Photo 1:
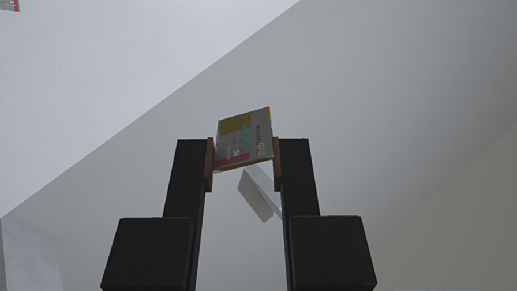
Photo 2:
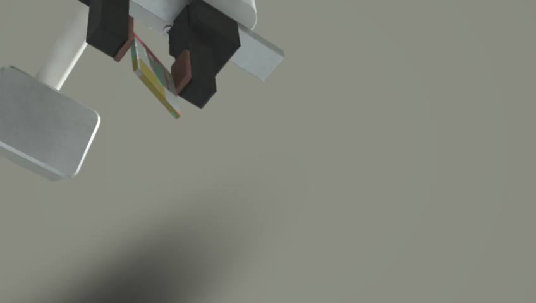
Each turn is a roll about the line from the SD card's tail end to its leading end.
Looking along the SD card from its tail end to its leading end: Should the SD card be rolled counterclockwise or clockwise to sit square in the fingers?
clockwise

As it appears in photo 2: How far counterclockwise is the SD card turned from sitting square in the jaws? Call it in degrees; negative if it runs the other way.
-19

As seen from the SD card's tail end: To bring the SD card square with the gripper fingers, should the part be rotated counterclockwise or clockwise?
clockwise

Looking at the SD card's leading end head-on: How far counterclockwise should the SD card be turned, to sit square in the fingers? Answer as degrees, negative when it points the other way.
+19
